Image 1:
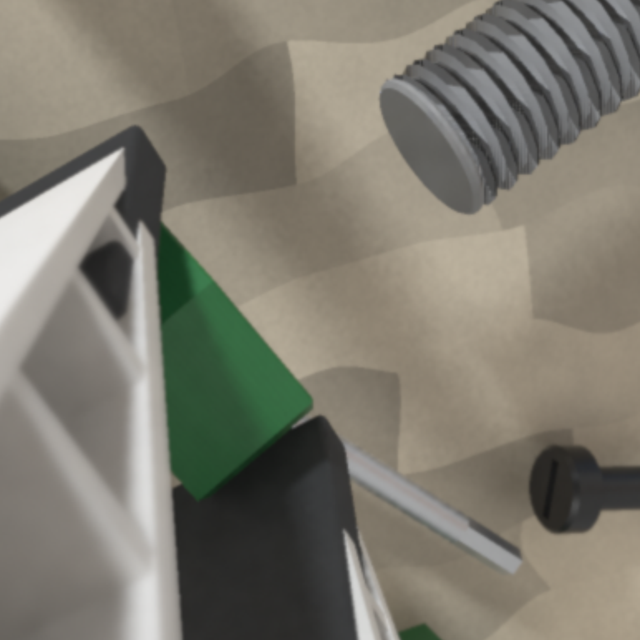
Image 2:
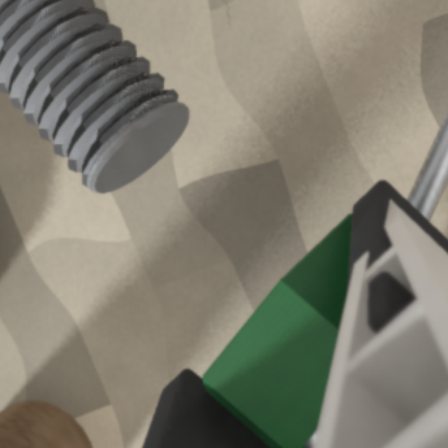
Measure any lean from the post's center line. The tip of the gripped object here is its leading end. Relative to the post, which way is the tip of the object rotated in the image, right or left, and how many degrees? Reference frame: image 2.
Left, 8 degrees
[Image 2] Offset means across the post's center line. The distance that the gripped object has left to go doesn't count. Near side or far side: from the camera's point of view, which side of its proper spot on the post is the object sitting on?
Near side
